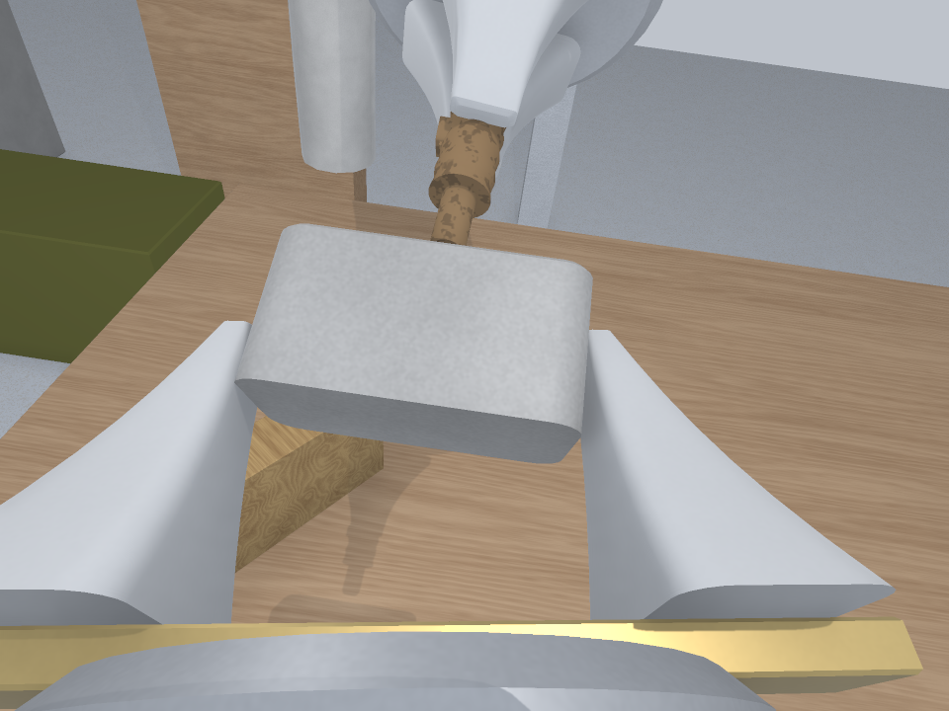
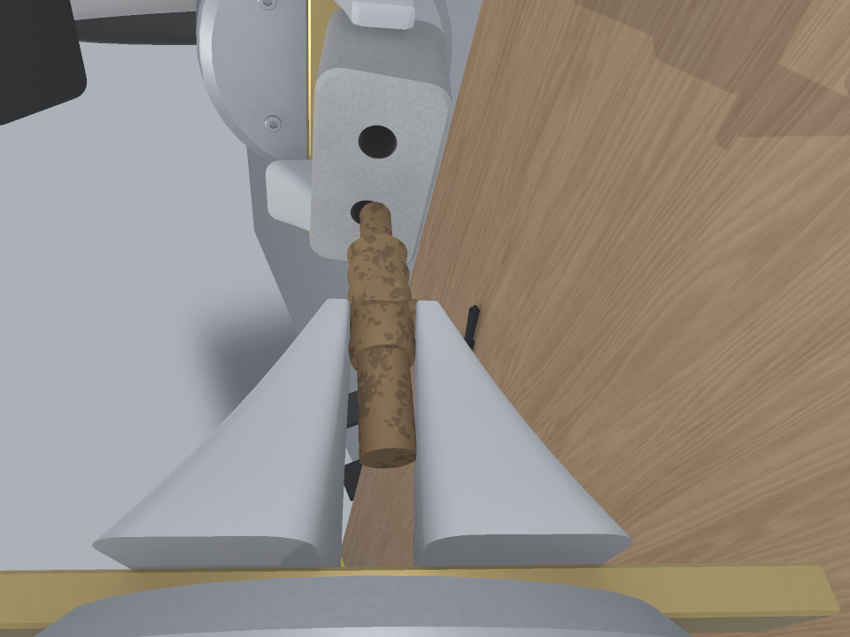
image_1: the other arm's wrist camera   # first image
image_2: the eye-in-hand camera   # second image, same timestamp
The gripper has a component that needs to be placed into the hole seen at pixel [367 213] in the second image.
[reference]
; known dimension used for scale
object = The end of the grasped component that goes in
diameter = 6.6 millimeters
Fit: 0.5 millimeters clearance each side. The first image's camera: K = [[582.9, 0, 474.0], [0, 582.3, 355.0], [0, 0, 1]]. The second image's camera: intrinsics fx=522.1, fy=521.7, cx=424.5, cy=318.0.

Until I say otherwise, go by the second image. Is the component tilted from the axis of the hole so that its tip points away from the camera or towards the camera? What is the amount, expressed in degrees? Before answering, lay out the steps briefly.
If it were straight, the component would be seen about 41° from end-on
It's seen about 44° from end-on
Its rear end leans 44 - 41 = 3° away from the camera, so its tip points towards the camera
Final answer: 3° towards
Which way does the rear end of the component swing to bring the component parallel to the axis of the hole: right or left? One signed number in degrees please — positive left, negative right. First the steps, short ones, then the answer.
Tip at [374, 211]
50 mm back along its center line: [387, 430]
If it were straight, that would be at [363, 425]
The difference has a component of 24.6 px right
At about 6.32 px/mm, that's 24.6 / 6.32 = 3.9 mm
Its rear end leans asin(3.9 / 50) = 4° that way, so its tip points left
Final answer: 4
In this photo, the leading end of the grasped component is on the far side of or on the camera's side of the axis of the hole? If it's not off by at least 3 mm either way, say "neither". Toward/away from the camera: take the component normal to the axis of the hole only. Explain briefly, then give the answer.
The second image: tip at [374, 211], hole at [367, 213]
The first image: tip at [446, 249], hole at [481, 286]
Let g be the gap along the axis, d the offset away from the second image's camera, and s the offset to the right in the second image
s ≈ 1.6 mm
In the second image it looks -0.6 mm out along the axis: 0.66 g + 0.75 d - 0.01 s = -0.6
In the first image it looks 5.7 mm out along the axis: 0.88 g - 0.02 d - 0.48 s = 5.7
Solving: g = 7.2 mm, d = -7.1 mm
Final answer: Camera's side
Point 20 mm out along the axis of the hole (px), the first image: [496, 193]
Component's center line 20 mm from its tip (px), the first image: [466, 168]
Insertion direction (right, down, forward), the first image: [-0.14, 0.92, -0.38]
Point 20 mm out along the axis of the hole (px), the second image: [363, 277]
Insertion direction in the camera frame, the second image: [-0.02, -0.80, 0.61]
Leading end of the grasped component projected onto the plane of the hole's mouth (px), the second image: [376, 189]
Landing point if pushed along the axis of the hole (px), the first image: [440, 283]
